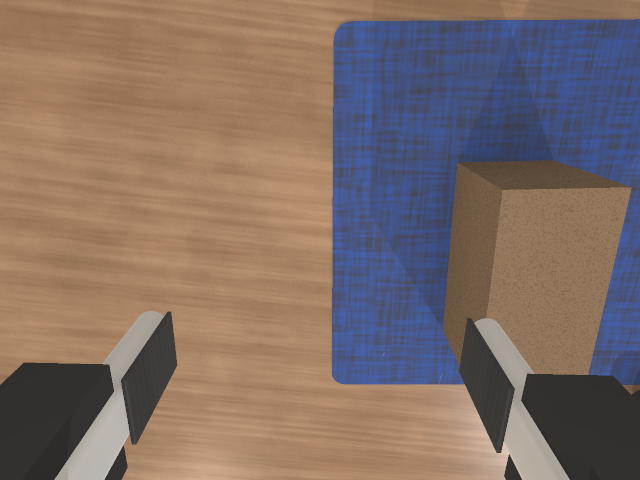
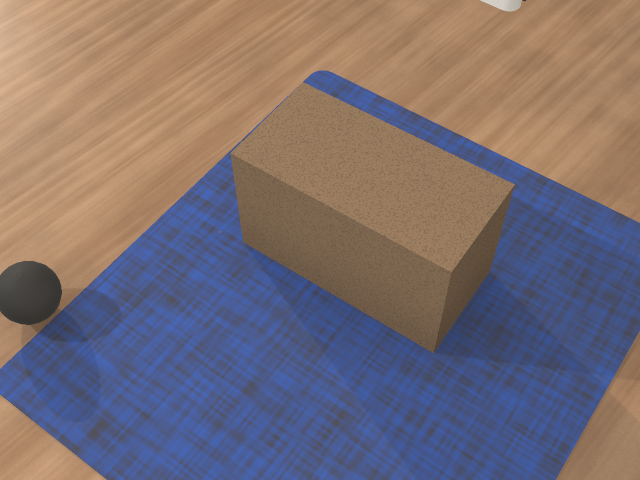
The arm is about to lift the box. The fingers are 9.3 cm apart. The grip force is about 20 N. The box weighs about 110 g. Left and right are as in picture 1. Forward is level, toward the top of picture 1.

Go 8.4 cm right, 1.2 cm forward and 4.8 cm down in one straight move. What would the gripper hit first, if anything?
Nothing
